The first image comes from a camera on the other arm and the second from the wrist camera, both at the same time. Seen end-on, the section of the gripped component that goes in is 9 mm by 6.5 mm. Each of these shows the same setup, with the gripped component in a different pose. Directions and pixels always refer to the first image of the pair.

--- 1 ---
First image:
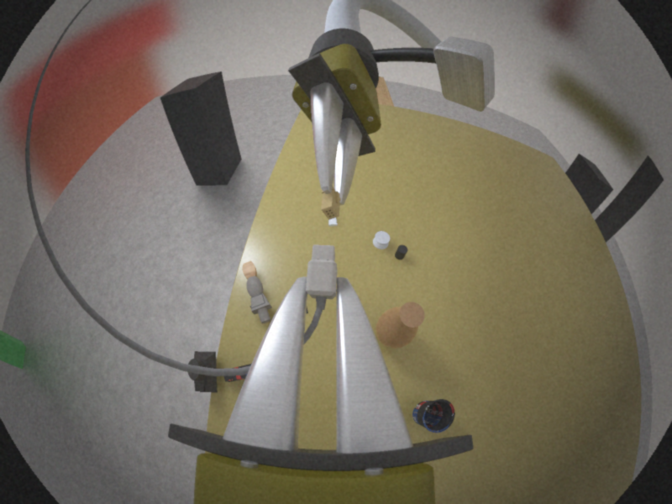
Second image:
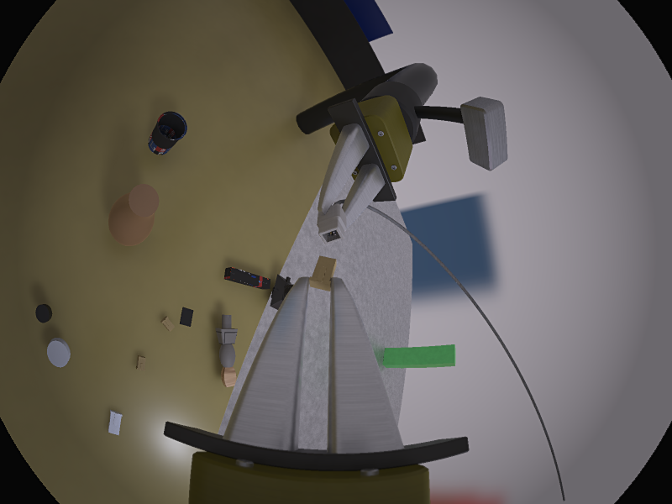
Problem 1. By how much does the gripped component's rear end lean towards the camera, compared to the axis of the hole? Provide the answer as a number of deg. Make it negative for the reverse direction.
-16
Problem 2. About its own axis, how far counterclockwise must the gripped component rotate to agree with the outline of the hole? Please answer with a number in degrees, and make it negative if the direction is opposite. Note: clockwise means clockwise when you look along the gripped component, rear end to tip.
26
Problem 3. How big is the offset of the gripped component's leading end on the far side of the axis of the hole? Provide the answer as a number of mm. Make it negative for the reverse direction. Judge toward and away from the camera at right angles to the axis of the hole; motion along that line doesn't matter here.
0.5
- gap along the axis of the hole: 21.0 mm

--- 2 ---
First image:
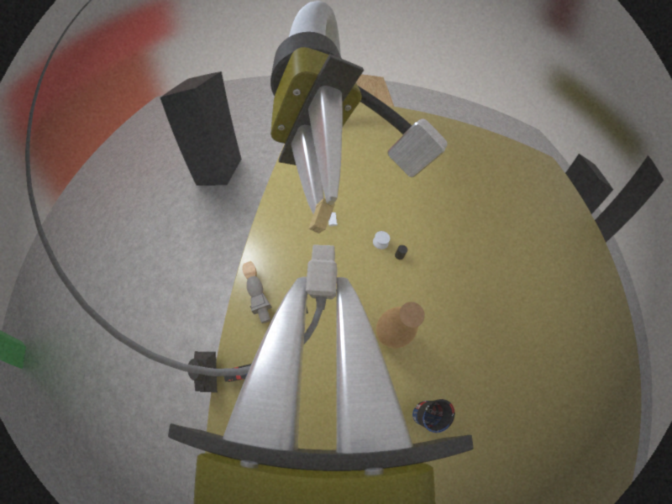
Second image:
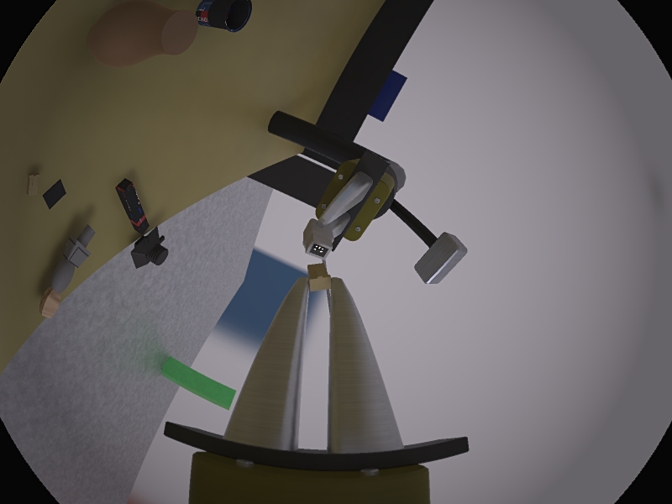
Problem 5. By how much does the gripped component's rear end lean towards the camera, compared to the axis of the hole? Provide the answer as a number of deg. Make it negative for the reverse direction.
3
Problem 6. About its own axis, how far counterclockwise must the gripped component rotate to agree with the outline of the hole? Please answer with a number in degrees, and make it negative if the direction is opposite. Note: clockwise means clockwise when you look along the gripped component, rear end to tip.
-29
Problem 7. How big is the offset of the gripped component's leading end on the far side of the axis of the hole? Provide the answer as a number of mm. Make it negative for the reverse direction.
0.5
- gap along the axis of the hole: 10.8 mm
